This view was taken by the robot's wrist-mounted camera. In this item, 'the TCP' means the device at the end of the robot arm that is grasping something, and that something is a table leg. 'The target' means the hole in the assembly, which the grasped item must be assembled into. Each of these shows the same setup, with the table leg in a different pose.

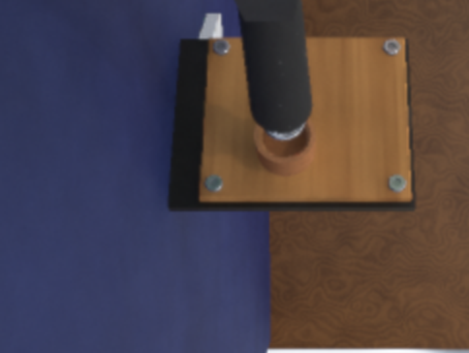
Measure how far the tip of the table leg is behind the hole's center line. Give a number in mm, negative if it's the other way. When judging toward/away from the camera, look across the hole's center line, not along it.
0

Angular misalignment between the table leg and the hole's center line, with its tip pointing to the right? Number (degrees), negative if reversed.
0.0

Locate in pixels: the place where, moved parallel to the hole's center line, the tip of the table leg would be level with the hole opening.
[284, 134]

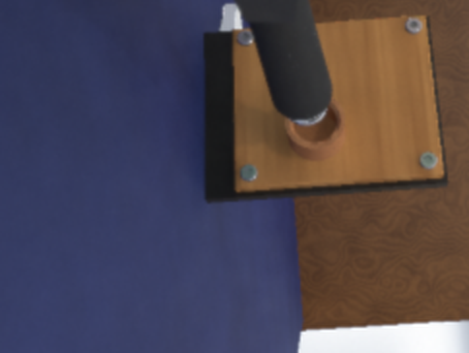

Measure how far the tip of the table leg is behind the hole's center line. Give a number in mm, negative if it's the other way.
-1

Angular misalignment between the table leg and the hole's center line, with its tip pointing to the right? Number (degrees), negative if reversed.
3.1

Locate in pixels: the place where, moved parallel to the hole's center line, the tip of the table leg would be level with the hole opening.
[308, 122]

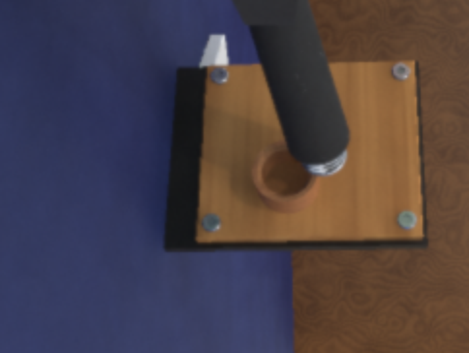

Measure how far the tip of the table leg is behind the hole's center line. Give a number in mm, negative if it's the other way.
2

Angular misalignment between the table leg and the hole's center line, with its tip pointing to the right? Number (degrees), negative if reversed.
5.7

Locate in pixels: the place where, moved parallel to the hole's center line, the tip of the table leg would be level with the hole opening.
[324, 159]

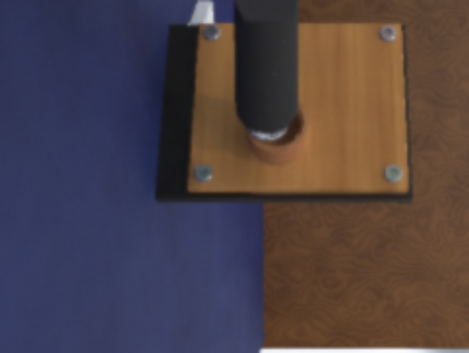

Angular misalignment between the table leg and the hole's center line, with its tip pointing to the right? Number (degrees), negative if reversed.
-3.4

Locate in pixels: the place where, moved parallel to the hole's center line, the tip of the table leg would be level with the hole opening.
[267, 122]

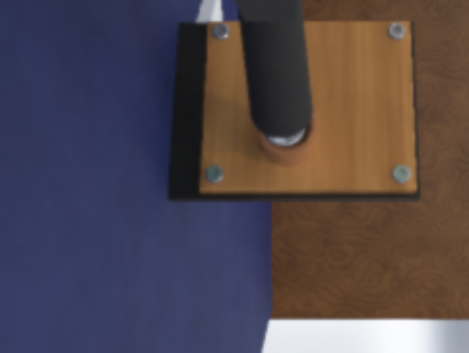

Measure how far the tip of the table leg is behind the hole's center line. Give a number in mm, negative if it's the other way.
-2

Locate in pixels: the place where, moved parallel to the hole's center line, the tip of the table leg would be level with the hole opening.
[284, 130]
